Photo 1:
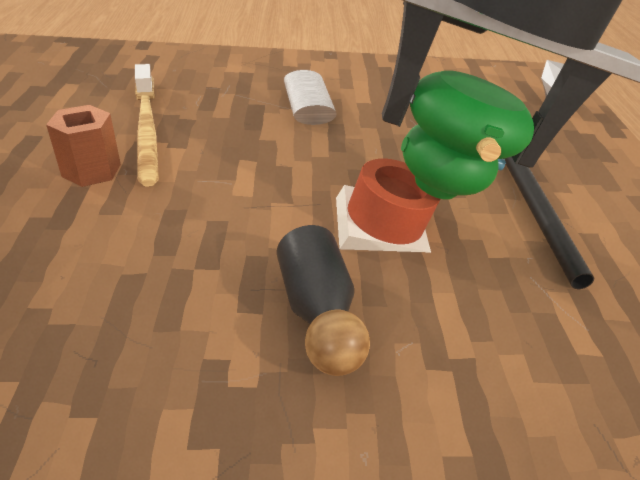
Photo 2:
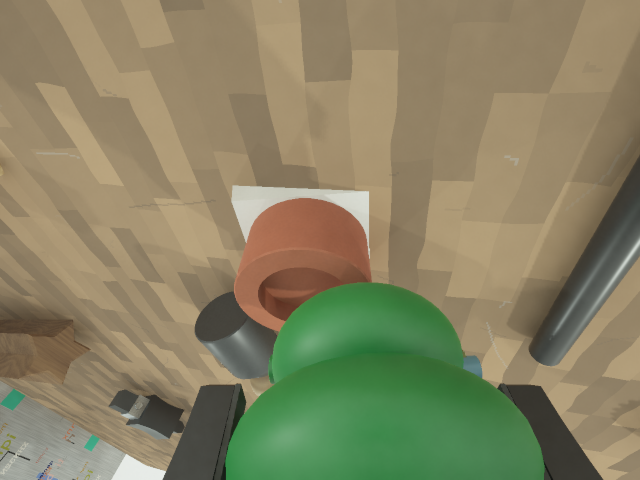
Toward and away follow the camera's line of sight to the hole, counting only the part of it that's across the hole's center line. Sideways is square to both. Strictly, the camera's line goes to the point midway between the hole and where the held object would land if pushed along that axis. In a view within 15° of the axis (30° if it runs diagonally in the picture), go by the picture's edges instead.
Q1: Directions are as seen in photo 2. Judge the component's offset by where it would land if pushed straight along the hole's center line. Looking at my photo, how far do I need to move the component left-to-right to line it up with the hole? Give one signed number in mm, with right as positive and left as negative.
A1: -15 mm
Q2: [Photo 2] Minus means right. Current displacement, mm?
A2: -15 mm
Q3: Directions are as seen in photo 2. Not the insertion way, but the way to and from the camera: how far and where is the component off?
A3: 1 mm too far from the camera
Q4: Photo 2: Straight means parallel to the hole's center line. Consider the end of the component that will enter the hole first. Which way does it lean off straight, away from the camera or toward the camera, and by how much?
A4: Away from the camera, 5.3°
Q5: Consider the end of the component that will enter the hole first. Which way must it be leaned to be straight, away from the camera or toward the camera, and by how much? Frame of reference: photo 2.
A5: Toward the camera, 5.3°
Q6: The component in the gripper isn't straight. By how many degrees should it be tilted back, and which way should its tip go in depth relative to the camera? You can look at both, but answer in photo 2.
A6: 5.3°, tip toward the camera
